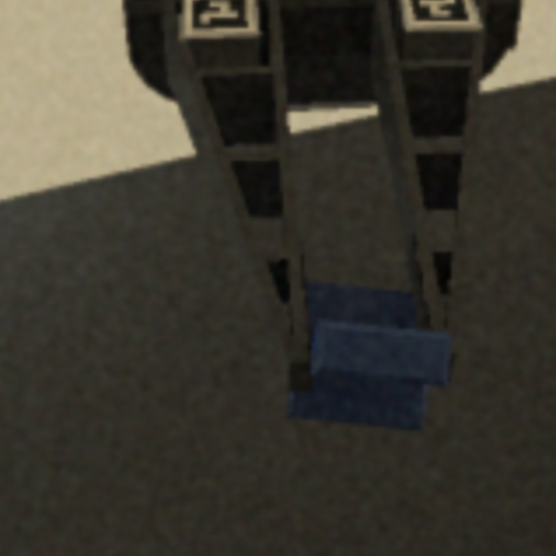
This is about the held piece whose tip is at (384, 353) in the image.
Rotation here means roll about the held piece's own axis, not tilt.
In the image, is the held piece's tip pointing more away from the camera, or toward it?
Toward
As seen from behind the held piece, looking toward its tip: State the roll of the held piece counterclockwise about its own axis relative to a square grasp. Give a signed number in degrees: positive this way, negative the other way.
+9.2
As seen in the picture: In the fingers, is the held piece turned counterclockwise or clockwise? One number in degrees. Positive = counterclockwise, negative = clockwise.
-9.2
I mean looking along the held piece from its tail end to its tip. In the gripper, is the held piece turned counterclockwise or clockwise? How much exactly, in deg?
Counterclockwise, 9.2 degrees
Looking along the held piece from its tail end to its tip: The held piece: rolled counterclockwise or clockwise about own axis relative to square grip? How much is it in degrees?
Counterclockwise, 9.2 degrees
